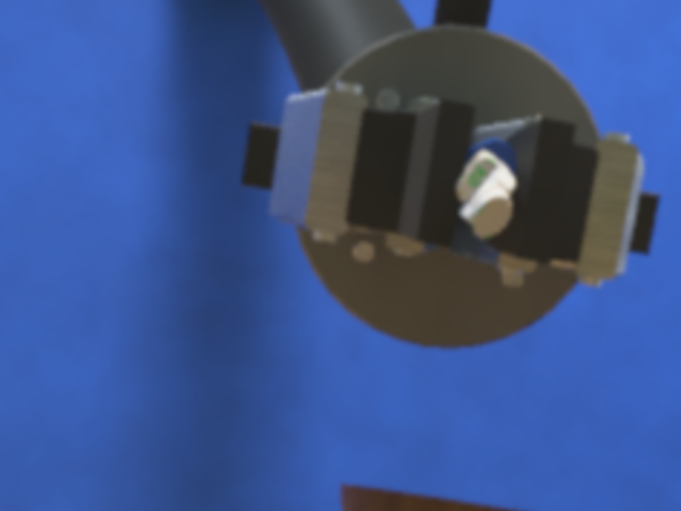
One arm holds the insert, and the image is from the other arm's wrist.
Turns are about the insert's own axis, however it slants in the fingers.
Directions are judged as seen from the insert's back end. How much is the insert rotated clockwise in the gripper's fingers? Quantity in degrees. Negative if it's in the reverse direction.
-29

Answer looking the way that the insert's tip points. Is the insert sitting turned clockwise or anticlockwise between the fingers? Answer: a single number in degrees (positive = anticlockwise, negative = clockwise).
29
